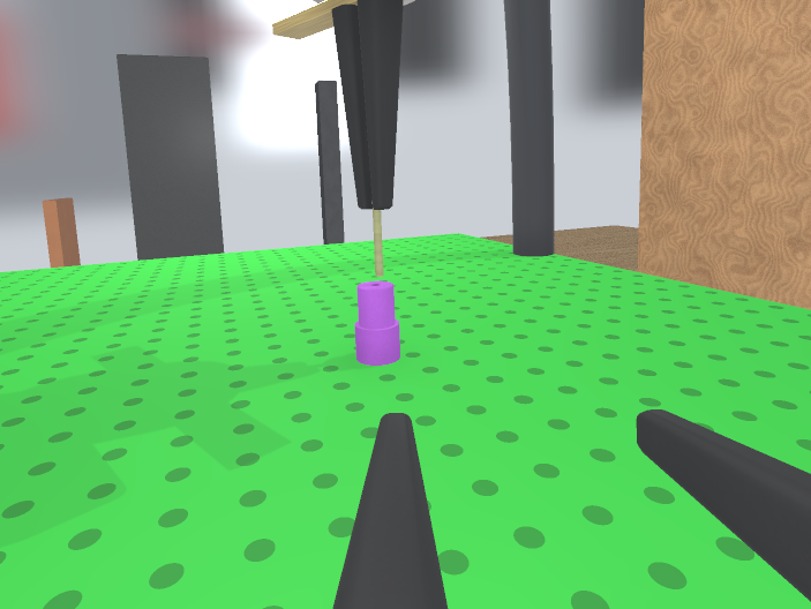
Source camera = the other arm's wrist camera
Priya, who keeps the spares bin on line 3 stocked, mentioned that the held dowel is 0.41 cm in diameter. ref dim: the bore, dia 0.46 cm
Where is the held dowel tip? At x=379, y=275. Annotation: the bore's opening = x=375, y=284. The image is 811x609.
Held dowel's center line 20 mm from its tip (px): x=377, y=236
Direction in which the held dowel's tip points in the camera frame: [0.04, 0.99, 0.13]
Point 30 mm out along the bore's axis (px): x=372, y=224
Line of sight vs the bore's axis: 77°
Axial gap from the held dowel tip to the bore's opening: 4.0 mm
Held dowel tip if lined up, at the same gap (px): x=375, y=277
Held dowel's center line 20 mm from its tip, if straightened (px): x=377, y=236
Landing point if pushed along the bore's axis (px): x=379, y=283

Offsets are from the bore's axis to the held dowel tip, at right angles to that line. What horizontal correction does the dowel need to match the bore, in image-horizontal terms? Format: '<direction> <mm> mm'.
left 2.2 mm

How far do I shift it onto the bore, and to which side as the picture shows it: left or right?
2.2 mm to the left

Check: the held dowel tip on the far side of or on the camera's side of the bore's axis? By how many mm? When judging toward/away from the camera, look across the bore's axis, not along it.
Hard to tell from this view: somewhere between 0.0 mm and 12.0 mm to the far side. I'd look again from closer, or from another side.

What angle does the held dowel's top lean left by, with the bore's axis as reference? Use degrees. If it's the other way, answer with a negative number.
0
